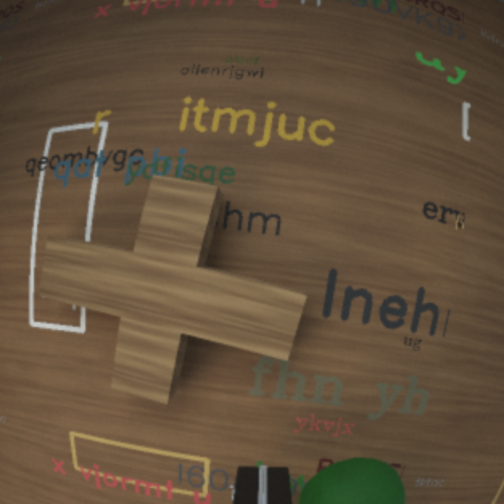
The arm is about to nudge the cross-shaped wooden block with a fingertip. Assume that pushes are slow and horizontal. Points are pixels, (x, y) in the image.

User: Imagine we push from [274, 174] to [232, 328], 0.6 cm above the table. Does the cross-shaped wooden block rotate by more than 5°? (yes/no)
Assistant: yes
